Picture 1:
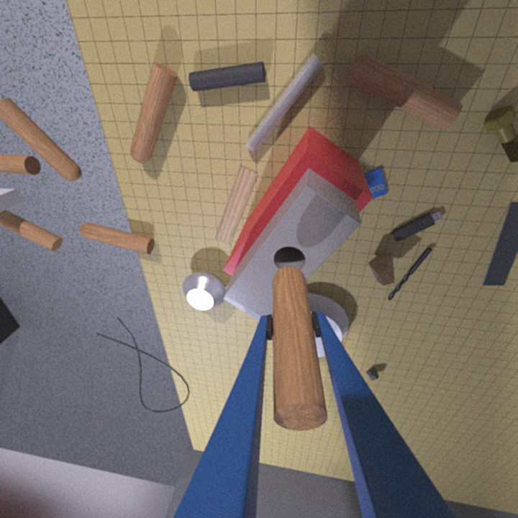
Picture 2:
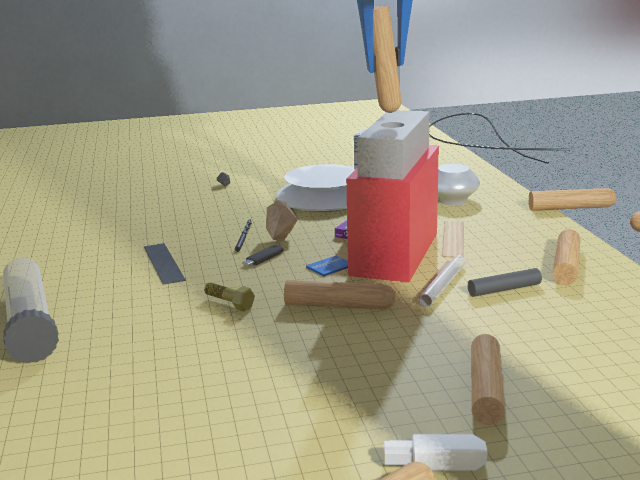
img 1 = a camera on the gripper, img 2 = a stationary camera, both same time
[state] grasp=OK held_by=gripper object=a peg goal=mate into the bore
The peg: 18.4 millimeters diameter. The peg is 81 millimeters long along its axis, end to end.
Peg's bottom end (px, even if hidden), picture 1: [288, 272]
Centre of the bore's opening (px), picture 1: [289, 260]
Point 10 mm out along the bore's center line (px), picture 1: [287, 269]
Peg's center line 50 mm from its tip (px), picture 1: [294, 343]
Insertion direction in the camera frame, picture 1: [0.17, -0.56, 0.81]
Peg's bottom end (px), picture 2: [391, 112]
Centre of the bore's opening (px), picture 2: [392, 124]
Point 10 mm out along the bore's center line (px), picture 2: [392, 112]
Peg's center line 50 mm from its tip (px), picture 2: [382, 49]
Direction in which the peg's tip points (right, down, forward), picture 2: [0.17, 0.91, 0.39]
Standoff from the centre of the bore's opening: 9.8 mm
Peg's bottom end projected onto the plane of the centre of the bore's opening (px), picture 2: [391, 124]
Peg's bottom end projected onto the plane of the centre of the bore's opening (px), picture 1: [289, 263]
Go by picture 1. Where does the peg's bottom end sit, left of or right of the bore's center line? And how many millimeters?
Right, 0.5 mm
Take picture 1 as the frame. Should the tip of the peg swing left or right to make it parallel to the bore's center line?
Right
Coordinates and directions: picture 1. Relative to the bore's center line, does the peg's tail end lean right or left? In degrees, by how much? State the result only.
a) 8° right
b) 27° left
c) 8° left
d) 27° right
a
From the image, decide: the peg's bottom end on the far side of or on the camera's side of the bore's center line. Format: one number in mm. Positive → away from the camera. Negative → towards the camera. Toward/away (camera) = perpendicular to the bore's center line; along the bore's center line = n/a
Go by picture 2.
2.0
